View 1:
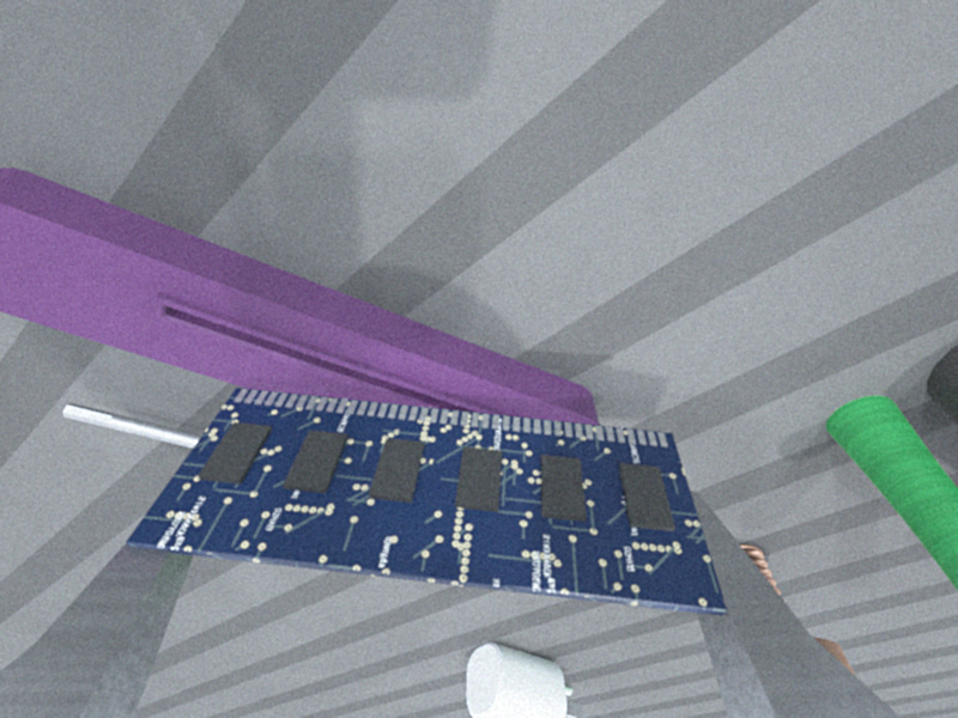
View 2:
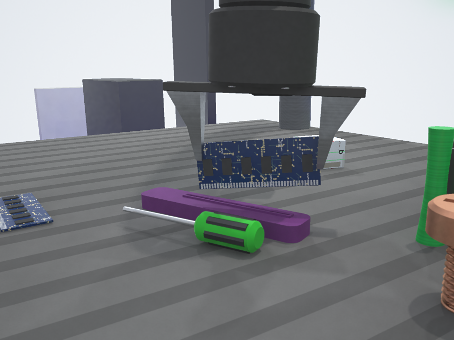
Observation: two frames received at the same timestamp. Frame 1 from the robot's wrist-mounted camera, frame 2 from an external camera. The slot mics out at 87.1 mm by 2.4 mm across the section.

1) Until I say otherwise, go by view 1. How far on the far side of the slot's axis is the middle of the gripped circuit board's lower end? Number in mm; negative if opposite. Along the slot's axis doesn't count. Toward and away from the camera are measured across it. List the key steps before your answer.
View 1: leading end at (451, 412), slot at (377, 384)
View 2: leading end at (258, 187), slot at (234, 203)
Let g be the gap along the axis, d the offset away from view 1's camera, and s the offset to the right in view 1
s ≈ 16.1 mm
In view 1 it looks 2.2 mm out along the axis: 0.71 g + 0.7 d - 0.07 s = 2.2
In view 2 it looks 11.3 mm out along the axis: 0.95 g - 0.29 d - 0.1 s = 11.3
Solving: g = 11.5 mm, d = -6.9 mm
Answer: -6.9
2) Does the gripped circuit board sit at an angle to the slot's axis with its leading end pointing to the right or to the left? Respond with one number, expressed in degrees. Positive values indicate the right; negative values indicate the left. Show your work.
Leading end at (451, 412)
30 mm back along its center line: (425, 554)
If it were straight, that would be at (441, 558)
The difference has a component of 16.0 px to the left
At about 6.66 px/mm, that's 16.0 / 6.66 = 2.4 mm
Its back end leans asin(2.4 / 30) = 5° that way, so its leading end points to the right
Answer: +5
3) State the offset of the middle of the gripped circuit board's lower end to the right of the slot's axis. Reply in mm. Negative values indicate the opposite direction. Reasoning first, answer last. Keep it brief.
Leading end at (451, 412), slot at (377, 384)
Gap along the axis ≈ 11.5 mm
Pushed straight in, it lands at (454, 372)
Its miss has a component of 74.0 px to the right
Scale that way ≈ 4.61 px/mm
Offset = 74.0 / 4.61 = 16.1 mm
Answer: +16.1
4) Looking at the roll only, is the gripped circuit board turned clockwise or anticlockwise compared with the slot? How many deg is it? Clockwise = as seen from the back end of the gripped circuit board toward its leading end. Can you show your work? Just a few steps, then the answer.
Across its leading end, its midline runs from (247, 390) to (660, 433)
Matched to the slot, that would run from (243, 327) to (623, 481)
So it's rolled about 23° anticlockwise
Answer: 23° anticlockwise
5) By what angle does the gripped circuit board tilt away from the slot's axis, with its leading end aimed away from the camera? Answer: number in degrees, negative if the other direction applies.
+1
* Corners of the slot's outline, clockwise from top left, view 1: (172, 309), (544, 436), (539, 442), (171, 318)
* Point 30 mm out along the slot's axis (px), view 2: (233, 162)
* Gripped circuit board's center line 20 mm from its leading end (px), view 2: (256, 159)
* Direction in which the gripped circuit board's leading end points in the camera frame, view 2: [0.09, 0.98, 0.19]
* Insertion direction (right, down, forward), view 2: [0.02, 0.97, 0.24]
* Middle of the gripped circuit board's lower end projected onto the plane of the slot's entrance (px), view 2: (258, 202)
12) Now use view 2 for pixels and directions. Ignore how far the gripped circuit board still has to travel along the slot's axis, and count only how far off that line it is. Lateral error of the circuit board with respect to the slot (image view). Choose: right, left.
Right
